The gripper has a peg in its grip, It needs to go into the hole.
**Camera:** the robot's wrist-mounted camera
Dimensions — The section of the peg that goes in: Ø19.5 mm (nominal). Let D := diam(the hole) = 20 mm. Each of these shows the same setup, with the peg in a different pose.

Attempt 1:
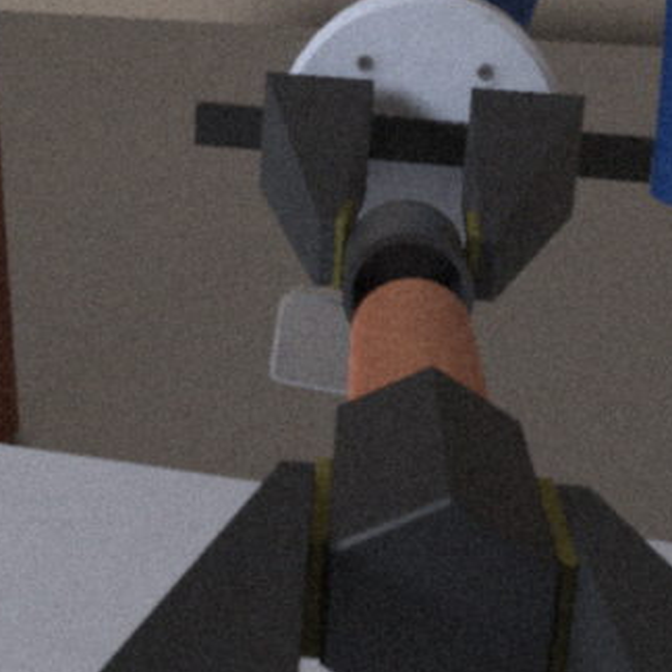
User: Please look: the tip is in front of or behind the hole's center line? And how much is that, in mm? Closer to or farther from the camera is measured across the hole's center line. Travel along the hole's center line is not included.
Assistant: 0.0 mm
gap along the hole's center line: 16.9 mm

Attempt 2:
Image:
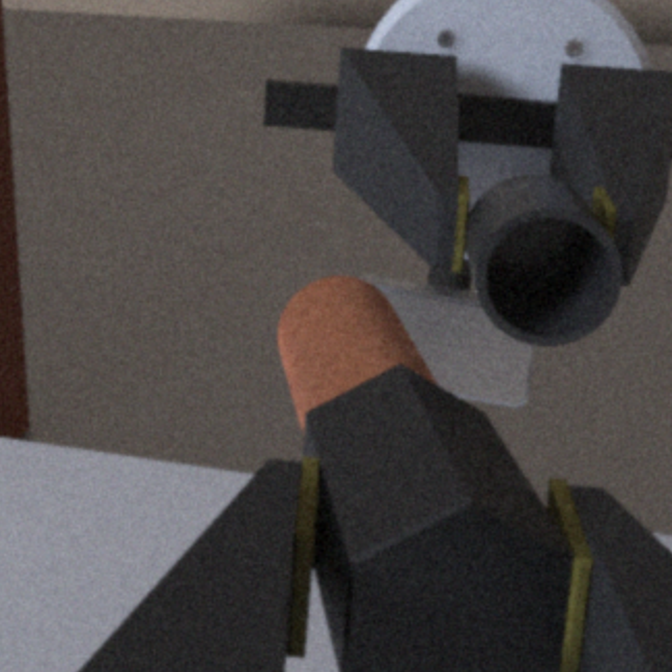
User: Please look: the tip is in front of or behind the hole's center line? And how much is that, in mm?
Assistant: behind, 1.8 mm
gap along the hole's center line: 2.8 mm

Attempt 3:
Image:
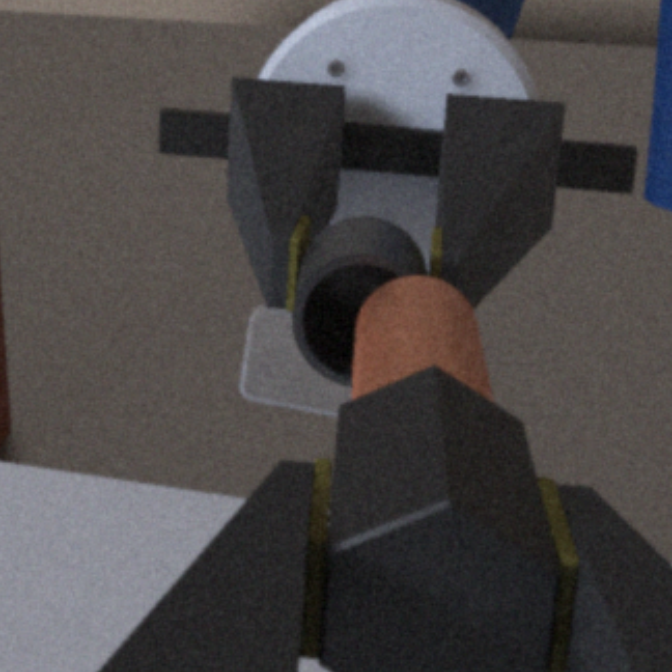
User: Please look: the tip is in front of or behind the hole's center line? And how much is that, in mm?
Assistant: behind, 0.6 mm
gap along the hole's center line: 2.3 mm

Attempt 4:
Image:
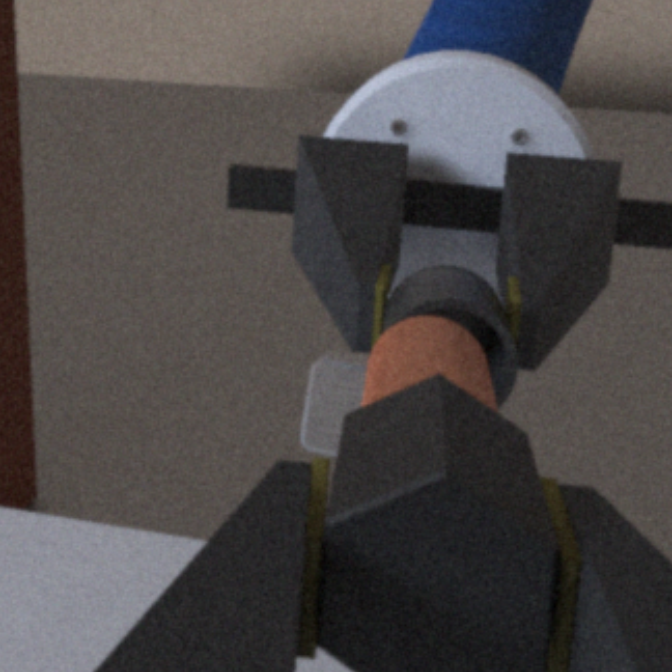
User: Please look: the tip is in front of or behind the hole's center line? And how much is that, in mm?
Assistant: in front, 3.5 mm
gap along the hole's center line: 12.2 mm

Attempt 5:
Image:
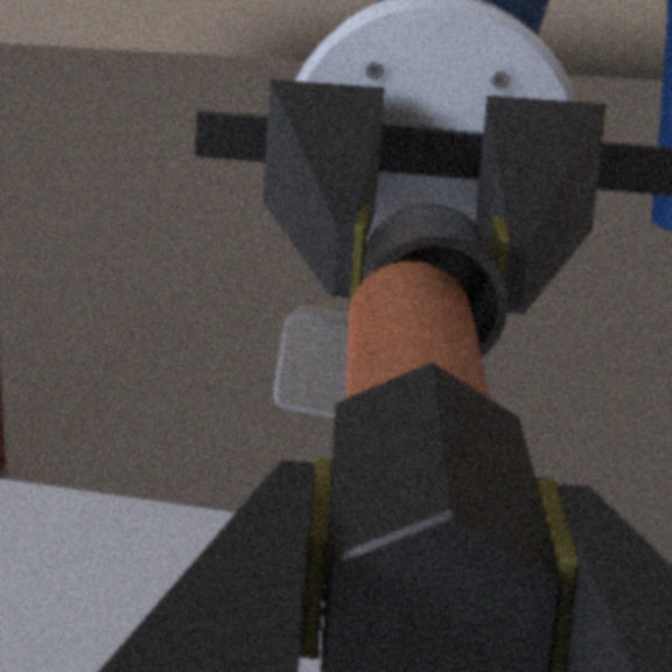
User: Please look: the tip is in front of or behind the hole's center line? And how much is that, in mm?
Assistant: behind, 0.2 mm
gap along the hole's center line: 1.4 mm

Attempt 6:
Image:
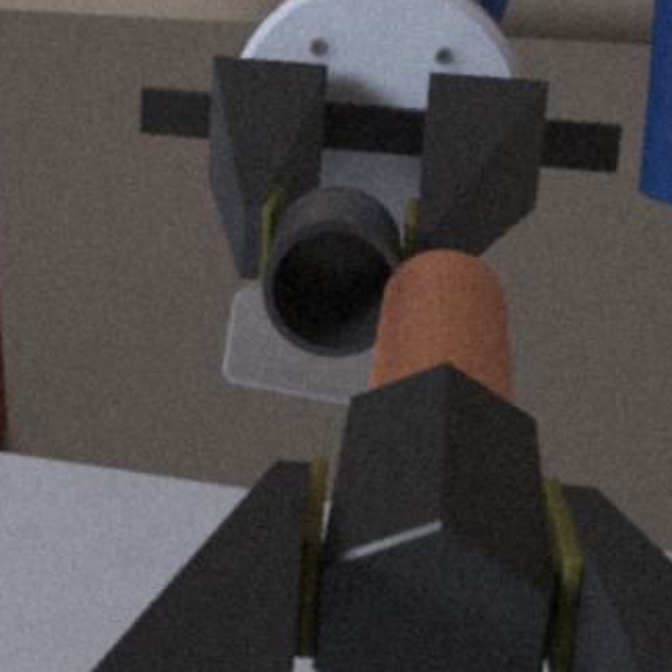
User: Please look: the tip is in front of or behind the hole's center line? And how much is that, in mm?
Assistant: behind, 2.2 mm
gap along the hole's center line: 1.1 mm

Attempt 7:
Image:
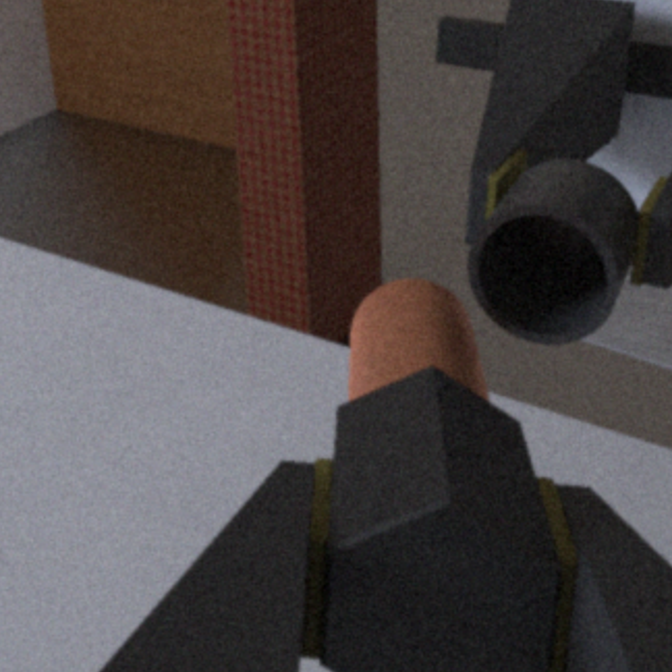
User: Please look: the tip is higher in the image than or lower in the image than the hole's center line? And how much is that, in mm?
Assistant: lower, 12.5 mm
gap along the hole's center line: 3.0 mm

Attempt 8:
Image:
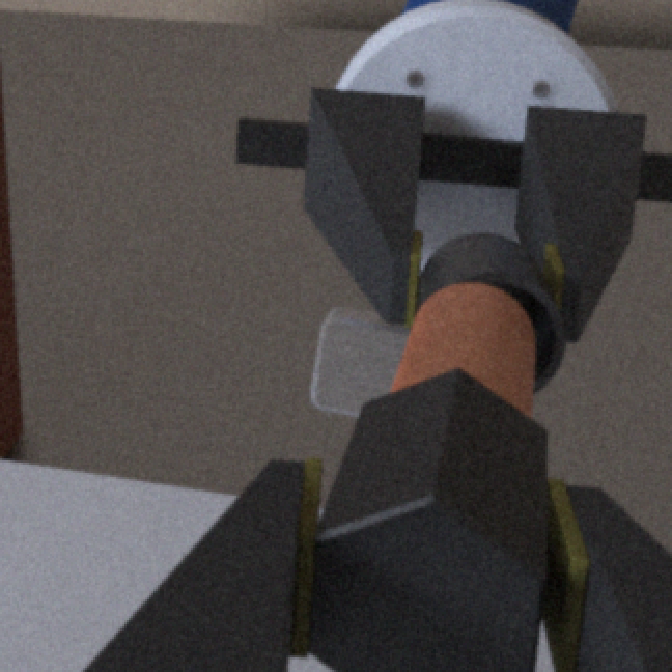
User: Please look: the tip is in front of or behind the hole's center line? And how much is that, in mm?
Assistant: in front, 3.1 mm
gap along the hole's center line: 4.1 mm
